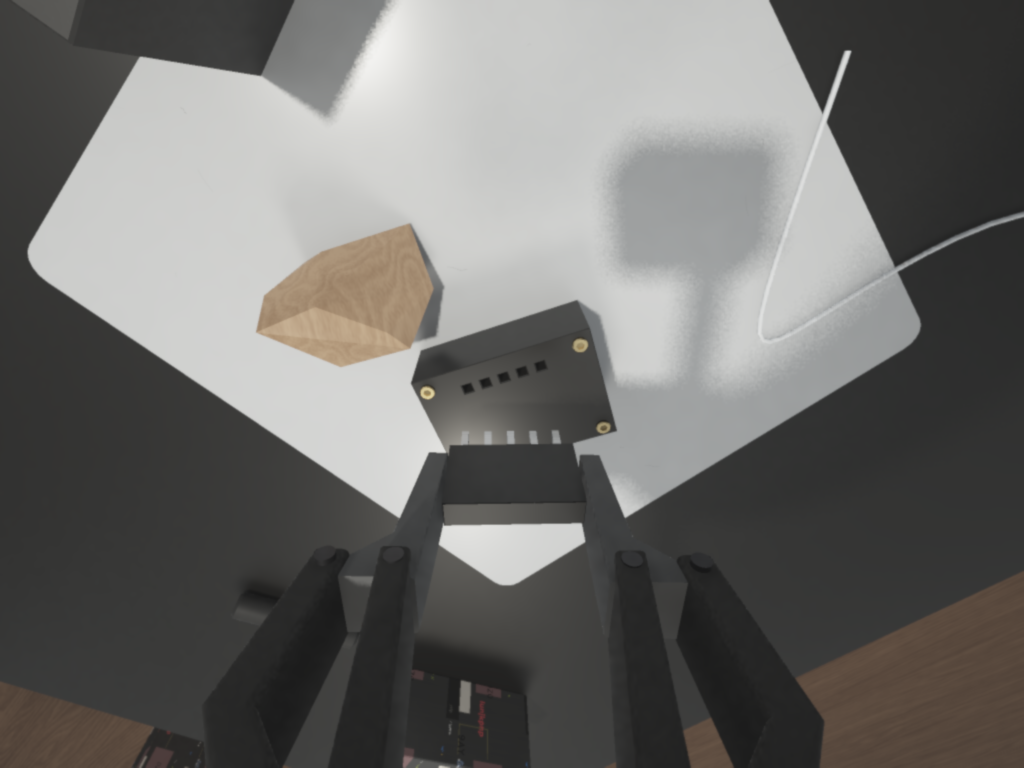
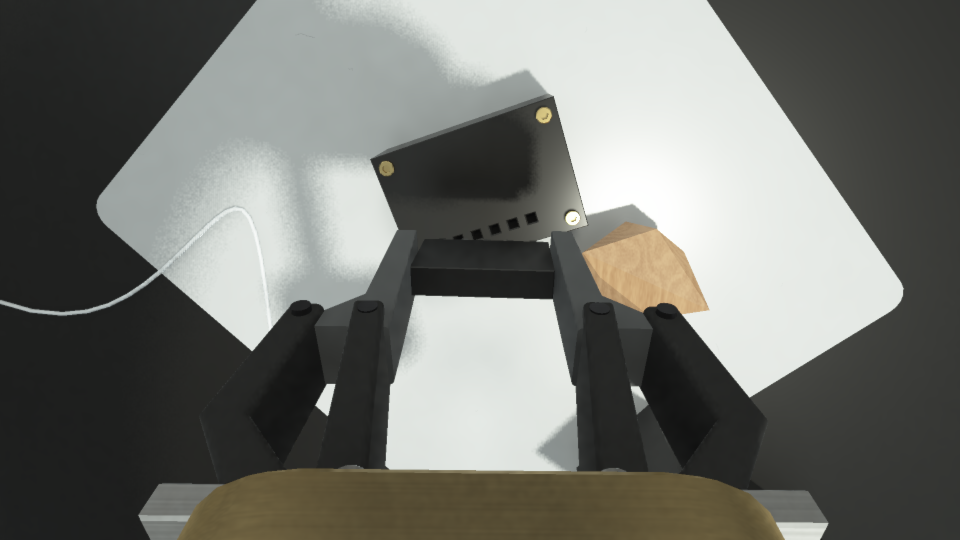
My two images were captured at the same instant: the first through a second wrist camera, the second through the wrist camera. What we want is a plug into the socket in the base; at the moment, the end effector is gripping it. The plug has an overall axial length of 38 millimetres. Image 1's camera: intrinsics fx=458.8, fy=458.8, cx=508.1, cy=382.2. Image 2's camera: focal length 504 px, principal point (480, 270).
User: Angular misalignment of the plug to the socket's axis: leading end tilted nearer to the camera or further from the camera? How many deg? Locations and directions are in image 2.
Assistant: 0°
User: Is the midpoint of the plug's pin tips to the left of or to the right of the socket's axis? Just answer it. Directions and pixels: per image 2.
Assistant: left
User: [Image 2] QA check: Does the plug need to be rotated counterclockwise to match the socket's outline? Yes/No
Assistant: Yes
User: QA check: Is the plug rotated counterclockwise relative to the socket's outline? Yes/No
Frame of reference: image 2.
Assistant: No
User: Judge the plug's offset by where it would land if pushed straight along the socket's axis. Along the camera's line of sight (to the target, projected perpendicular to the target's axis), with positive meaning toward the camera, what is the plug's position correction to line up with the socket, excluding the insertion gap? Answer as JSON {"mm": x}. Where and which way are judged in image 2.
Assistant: {"mm": -4.5}
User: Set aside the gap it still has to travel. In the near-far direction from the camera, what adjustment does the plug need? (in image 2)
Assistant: Move it farther from the camera.
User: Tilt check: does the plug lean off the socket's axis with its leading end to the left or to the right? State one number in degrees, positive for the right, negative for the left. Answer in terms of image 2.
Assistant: 0
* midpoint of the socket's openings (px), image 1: (503, 377)
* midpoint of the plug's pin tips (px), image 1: (510, 433)
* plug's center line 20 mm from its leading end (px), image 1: (512, 471)
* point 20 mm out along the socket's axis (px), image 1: (505, 404)
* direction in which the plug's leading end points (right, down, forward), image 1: [-0.03, -0.51, 0.86]
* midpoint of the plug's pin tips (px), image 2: (487, 242)
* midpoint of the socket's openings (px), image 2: (494, 229)
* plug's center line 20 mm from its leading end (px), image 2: (484, 261)
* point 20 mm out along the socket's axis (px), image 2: (493, 244)
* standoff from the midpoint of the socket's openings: 32.4 mm
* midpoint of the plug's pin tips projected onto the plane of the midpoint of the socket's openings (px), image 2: (490, 218)
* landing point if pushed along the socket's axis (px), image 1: (507, 387)
